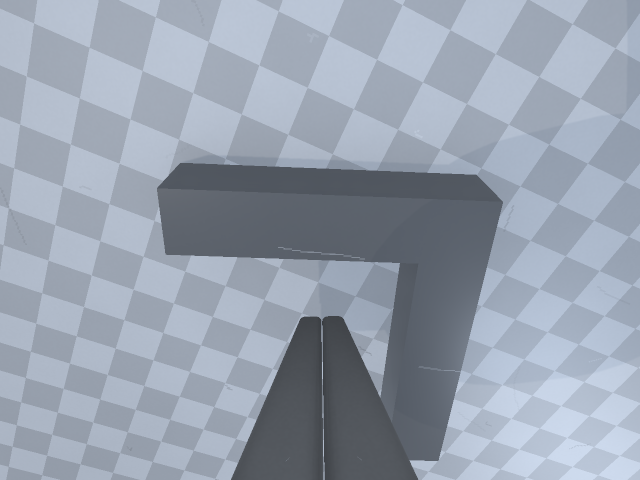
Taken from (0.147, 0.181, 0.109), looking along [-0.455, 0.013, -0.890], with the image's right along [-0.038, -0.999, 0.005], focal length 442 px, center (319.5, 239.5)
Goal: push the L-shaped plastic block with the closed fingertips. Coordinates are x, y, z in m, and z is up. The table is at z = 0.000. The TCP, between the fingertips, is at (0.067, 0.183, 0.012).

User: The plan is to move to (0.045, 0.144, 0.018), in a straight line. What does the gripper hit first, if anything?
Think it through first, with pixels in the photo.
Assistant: Path of the gripper's tip: (322, 338) to (459, 407)
Height above the table: 0.012 m to 0.018 m
After 0.016 m, a finger hits the L-shaped plastic block at (397, 393).
Answer: The L-shaped plastic block

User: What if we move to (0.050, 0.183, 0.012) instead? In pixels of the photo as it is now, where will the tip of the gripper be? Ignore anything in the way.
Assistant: (324, 385)

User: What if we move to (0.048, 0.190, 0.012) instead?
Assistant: (298, 389)

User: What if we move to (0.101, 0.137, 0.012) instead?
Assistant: (505, 222)

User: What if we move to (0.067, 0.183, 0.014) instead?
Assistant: (322, 342)
